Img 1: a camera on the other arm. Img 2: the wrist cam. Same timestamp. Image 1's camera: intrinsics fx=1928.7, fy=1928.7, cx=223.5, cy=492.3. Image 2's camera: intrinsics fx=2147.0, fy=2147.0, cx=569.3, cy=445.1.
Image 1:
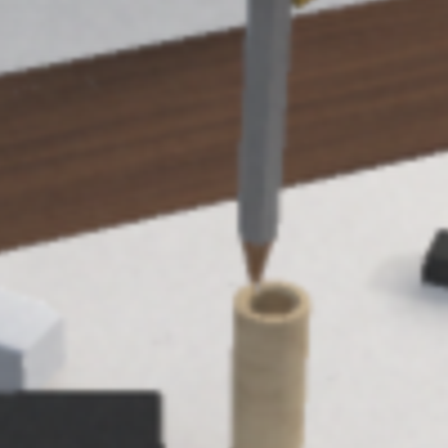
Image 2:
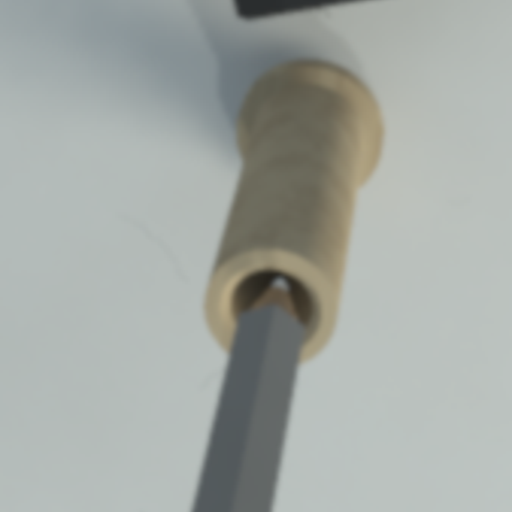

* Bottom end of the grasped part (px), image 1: (254, 294)
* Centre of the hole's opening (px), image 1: (271, 300)
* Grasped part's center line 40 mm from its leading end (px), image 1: (265, 71)
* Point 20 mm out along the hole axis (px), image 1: (275, 193)
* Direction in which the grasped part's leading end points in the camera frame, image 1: [-0.03, 0.78, 0.62]
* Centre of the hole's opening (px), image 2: (270, 310)
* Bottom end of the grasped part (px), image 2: (280, 282)
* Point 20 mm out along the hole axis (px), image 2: (248, 409)
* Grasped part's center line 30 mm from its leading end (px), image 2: (247, 440)
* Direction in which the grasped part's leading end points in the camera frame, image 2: [-0.02, -0.50, 0.86]
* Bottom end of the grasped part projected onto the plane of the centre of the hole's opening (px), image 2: (280, 281)
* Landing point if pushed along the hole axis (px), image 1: (254, 295)

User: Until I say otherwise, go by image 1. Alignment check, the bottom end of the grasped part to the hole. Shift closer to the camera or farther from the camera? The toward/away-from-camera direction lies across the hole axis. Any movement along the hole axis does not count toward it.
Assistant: Closer

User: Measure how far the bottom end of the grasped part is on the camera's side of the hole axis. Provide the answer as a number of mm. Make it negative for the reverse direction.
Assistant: -1

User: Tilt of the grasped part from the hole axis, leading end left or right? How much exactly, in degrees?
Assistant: Left, 1 deg

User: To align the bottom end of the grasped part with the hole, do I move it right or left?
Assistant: Right

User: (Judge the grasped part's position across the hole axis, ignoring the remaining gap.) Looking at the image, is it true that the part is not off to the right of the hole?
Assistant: Yes
